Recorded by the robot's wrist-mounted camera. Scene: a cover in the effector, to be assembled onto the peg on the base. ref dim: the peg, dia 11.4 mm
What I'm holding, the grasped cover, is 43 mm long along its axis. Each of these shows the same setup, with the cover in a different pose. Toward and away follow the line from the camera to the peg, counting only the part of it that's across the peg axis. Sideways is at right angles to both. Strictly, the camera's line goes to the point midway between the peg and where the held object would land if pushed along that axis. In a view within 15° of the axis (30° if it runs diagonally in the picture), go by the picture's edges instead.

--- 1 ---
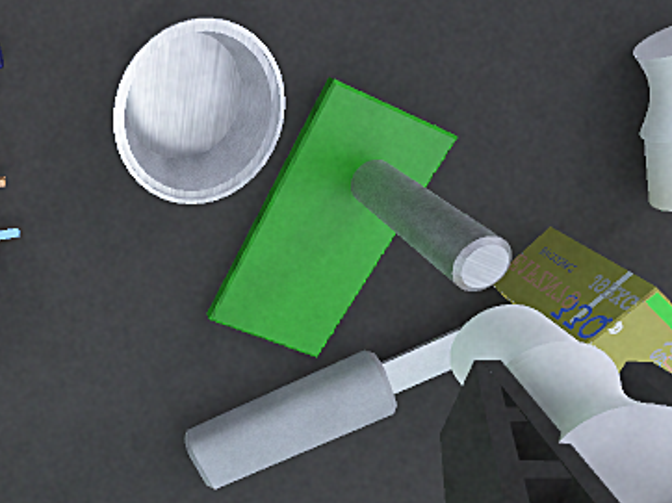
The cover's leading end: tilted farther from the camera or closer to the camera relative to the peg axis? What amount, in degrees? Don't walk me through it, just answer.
farther, 12°
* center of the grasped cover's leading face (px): (500, 349)
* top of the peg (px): (484, 266)

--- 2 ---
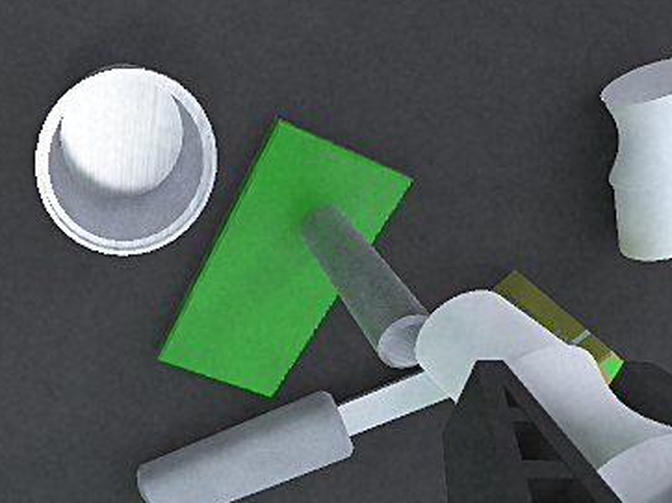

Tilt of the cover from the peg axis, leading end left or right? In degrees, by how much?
left, 5°
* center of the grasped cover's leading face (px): (461, 334)
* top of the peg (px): (411, 345)

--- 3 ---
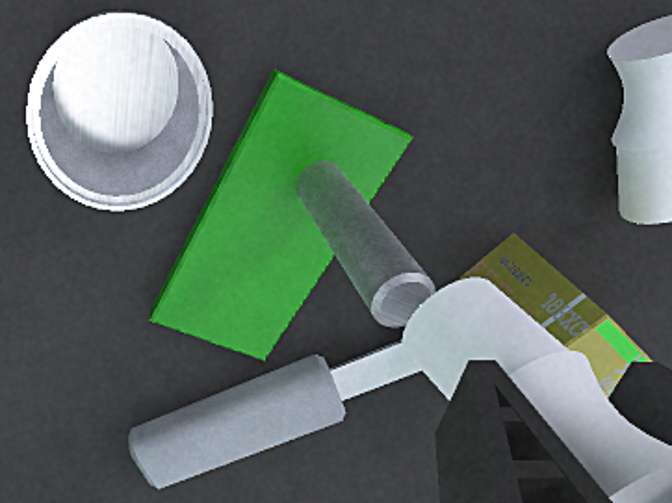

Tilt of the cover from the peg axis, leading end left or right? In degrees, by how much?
left, 6°

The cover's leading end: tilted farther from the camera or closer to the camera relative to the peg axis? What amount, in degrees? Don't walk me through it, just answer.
closer, 15°
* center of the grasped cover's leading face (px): (447, 318)
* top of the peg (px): (405, 303)

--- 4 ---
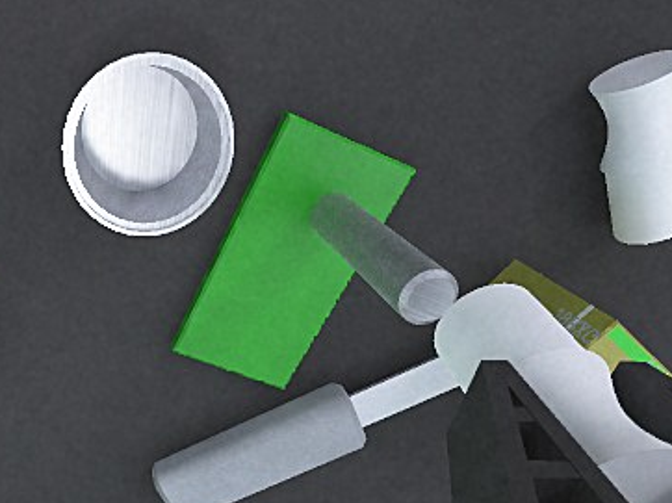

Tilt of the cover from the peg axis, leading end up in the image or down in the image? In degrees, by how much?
up, 8°
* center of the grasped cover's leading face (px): (484, 325)
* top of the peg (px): (430, 300)
